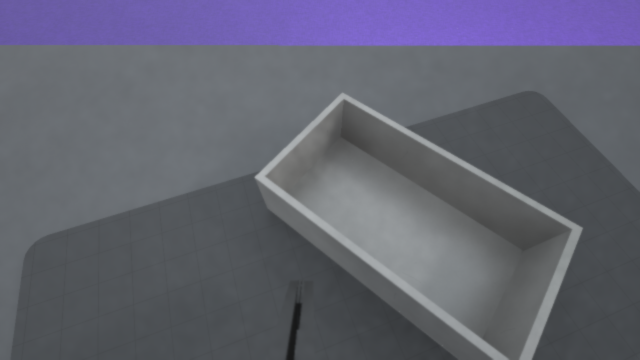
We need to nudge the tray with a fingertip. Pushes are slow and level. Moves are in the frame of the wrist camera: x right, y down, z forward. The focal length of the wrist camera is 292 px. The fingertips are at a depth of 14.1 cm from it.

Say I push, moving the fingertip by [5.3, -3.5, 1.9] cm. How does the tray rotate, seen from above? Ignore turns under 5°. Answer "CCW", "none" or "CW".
none

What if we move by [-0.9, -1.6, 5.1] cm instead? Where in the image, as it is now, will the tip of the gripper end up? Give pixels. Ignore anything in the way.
[292, 238]

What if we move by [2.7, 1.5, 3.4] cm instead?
[350, 295]
